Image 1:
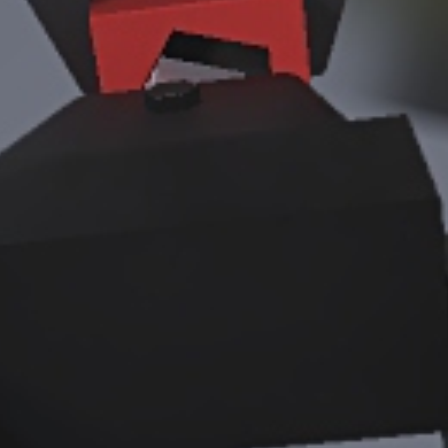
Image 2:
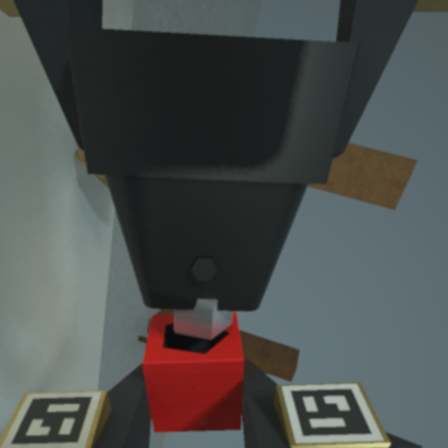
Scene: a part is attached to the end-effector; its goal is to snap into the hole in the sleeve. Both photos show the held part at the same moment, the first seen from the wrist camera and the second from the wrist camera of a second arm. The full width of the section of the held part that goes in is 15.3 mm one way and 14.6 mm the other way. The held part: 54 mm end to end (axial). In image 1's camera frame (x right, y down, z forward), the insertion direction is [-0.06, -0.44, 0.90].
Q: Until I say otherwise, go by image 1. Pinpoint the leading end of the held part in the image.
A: x=193, y=118
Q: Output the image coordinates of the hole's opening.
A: x=208, y=103
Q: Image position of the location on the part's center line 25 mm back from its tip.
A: x=180, y=201
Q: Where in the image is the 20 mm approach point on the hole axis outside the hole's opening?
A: x=215, y=160
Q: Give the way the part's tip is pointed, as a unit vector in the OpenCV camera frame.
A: [0.02, -0.46, 0.89]
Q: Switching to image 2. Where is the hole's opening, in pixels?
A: x=193, y=334
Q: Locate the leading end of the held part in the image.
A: x=200, y=324
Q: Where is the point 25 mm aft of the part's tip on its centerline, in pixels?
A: x=204, y=222
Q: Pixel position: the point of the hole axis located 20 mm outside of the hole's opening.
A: x=188, y=259
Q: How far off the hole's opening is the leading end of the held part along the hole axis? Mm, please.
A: 2.6 mm
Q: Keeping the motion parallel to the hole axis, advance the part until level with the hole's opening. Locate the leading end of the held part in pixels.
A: x=200, y=333
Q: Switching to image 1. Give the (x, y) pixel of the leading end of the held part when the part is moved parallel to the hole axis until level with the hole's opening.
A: x=193, y=111
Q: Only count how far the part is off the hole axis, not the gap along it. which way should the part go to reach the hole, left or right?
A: right
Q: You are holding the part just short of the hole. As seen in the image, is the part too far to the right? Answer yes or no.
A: No
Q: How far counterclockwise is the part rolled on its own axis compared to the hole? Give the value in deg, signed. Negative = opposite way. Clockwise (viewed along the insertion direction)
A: 0.5
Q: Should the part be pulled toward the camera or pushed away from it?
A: pulled
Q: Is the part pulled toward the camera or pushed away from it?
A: pushed
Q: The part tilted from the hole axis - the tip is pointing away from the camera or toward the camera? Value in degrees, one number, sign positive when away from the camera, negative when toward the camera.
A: -0.8
